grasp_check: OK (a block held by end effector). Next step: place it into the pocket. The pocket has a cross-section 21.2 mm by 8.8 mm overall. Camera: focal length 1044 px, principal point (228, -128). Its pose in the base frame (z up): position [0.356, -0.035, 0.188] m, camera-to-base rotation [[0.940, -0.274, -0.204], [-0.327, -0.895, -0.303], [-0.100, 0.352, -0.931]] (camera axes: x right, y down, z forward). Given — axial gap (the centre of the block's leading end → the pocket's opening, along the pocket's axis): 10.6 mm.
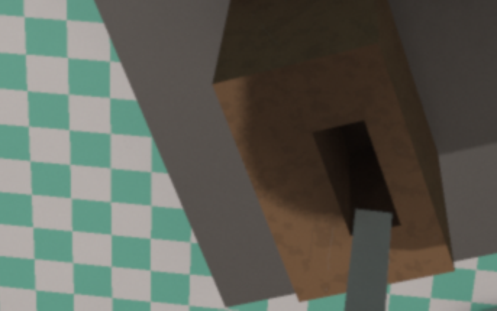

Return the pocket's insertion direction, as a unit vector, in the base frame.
[0.00, 0.00, -1.00]

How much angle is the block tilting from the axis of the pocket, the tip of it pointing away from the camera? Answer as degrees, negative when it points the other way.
-1

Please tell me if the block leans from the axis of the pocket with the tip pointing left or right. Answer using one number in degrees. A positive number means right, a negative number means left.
5

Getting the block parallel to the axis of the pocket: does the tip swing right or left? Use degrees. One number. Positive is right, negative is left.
-5

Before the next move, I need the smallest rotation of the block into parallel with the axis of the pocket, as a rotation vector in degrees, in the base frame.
[0, 5, 0]

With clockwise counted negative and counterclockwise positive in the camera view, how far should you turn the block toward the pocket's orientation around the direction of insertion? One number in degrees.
+19°

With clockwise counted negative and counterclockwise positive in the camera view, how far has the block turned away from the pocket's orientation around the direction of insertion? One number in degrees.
-19°

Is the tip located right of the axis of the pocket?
Yes

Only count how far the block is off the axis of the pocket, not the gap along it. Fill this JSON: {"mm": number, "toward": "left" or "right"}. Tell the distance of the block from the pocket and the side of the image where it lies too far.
{"mm": 1.9, "toward": "right"}

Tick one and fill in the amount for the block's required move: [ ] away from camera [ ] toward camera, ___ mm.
Toward camera, 6.4 mm

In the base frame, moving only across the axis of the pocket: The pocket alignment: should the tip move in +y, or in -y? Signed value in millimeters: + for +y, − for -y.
6.7
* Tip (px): (371, 256)
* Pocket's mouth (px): (357, 179)
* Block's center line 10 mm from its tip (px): (367, 304)
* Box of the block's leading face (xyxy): [351, 208, 391, 302]
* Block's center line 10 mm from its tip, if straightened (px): (373, 303)
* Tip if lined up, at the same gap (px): (358, 222)
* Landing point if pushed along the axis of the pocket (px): (369, 211)
